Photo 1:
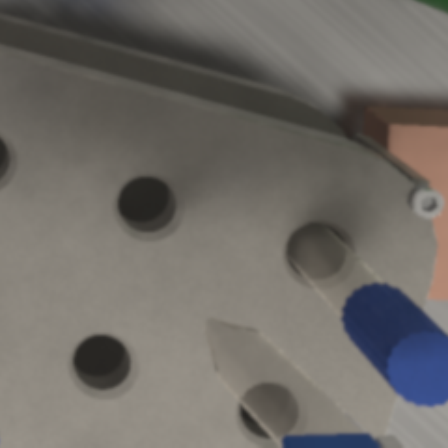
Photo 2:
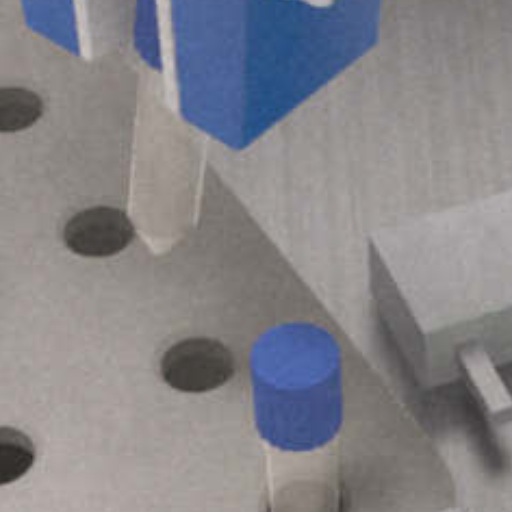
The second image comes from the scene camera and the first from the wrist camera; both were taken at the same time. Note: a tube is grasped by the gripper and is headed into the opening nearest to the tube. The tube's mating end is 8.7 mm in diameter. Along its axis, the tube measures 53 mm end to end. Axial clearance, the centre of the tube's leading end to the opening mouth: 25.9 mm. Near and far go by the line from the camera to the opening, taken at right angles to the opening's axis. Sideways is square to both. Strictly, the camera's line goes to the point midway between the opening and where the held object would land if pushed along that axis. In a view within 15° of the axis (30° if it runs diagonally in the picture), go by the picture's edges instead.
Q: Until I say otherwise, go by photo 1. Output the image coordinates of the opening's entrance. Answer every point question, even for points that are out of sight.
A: [148, 207]
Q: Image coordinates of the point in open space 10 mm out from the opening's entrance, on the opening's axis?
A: [169, 237]
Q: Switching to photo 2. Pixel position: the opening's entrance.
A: [197, 359]
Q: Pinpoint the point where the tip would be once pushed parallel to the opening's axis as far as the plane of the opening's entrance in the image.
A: [174, 380]
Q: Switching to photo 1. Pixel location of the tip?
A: [210, 325]
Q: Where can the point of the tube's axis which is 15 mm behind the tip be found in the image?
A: [278, 394]
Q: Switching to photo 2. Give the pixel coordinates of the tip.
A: [159, 247]
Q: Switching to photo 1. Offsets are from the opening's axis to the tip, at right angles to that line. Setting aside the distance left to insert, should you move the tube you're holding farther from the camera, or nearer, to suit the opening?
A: Nearer
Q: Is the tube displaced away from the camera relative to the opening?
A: Yes
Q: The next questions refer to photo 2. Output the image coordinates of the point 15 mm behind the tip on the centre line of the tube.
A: [167, 176]
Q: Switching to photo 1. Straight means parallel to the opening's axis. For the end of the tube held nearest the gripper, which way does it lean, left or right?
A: right
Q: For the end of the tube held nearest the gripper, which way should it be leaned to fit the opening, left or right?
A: left
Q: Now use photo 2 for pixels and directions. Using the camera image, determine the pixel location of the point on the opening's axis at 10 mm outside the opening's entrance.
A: [191, 310]
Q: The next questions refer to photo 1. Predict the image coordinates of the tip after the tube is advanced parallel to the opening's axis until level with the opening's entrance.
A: [151, 233]
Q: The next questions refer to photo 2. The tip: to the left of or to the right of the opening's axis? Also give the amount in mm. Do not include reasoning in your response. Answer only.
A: left, 3.3 mm
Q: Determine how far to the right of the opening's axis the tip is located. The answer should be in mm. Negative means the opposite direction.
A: -3.3
